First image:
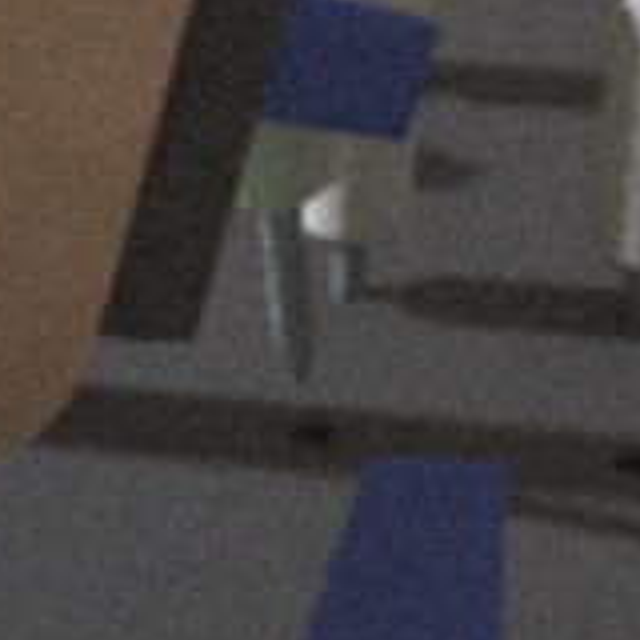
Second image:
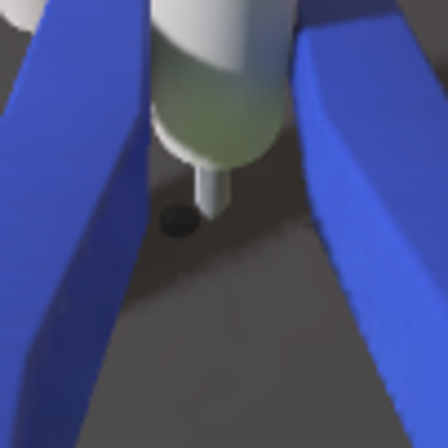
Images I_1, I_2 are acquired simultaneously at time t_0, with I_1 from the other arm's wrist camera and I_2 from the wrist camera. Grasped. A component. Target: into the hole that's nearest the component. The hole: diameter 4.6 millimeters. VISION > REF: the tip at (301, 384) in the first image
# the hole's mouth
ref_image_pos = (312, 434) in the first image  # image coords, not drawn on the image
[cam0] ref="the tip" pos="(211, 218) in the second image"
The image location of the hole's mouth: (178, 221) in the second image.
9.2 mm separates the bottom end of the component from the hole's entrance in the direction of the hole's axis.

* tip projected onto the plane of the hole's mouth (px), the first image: (297, 474)
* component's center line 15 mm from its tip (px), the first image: (286, 247)

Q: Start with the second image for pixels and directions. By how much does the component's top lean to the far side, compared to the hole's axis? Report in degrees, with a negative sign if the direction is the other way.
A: -12.7

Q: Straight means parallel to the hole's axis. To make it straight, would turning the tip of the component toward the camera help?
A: Yes
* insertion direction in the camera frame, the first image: [-0.08, 0.89, 0.45]

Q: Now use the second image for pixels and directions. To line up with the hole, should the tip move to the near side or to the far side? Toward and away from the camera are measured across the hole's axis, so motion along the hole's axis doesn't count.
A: far side

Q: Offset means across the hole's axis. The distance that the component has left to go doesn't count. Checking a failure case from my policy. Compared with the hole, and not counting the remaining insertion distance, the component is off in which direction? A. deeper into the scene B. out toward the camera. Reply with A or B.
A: B
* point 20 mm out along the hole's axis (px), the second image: (176, 100)
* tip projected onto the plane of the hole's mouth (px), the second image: (211, 272)
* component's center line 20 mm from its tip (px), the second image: (216, 128)

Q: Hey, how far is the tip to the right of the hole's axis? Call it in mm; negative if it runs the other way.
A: 3

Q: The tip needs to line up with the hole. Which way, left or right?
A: left
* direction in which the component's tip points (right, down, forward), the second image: [0.00, 0.59, 0.81]

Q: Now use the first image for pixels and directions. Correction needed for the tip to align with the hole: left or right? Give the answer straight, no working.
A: right

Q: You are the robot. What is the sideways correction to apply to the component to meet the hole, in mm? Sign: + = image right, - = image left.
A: +1 mm

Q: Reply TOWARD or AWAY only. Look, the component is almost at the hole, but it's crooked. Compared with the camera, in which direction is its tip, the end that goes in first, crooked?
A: AWAY

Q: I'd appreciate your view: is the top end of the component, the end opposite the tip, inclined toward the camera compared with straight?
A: Yes
